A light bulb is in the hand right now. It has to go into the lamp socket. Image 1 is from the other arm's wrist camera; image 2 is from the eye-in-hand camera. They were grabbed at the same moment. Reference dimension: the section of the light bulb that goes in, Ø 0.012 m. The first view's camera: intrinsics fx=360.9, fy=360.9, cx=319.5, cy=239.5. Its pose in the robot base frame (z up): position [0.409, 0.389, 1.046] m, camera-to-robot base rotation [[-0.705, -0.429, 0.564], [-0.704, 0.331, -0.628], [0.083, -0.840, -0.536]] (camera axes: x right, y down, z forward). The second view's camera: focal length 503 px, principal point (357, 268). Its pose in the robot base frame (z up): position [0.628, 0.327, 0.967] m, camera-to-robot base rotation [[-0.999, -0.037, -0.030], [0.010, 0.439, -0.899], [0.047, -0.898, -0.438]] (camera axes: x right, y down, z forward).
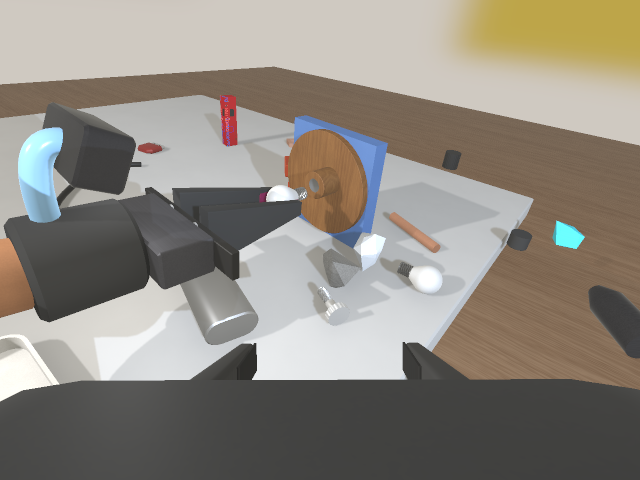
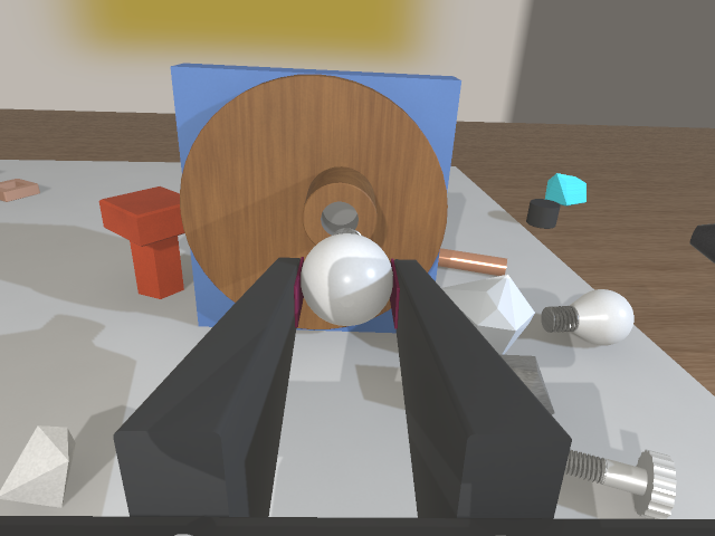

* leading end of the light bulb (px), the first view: (303, 192)
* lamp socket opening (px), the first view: (313, 185)
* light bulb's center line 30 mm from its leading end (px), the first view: (278, 200)
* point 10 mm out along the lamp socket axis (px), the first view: (306, 188)
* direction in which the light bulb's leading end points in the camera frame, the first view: [0.69, -0.31, 0.65]
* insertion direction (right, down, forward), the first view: [0.70, -0.33, 0.63]
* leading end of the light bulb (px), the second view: (346, 244)
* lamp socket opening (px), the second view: (339, 219)
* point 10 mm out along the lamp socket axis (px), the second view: (339, 230)
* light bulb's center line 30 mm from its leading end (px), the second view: (347, 284)
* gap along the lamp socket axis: 16.1 mm
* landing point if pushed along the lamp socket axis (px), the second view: (347, 226)
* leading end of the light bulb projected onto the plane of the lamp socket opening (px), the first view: (315, 188)

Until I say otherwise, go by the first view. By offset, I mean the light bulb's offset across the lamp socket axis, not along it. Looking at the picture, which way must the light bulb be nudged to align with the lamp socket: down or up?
Up

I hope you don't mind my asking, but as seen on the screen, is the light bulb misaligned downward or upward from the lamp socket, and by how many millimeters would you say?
Downward, 3.4 mm

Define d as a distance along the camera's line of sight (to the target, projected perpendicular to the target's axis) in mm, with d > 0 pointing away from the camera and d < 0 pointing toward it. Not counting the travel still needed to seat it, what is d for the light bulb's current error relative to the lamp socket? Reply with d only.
-1.0

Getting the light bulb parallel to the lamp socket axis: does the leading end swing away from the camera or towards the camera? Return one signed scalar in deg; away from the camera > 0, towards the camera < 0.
-2

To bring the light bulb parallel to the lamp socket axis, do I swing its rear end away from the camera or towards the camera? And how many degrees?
away, 2 degrees

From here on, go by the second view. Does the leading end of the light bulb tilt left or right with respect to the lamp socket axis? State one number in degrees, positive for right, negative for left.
-1

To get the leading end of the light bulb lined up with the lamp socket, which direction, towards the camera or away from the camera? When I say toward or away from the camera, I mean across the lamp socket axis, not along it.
towards

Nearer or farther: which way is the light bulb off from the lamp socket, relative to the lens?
Farther
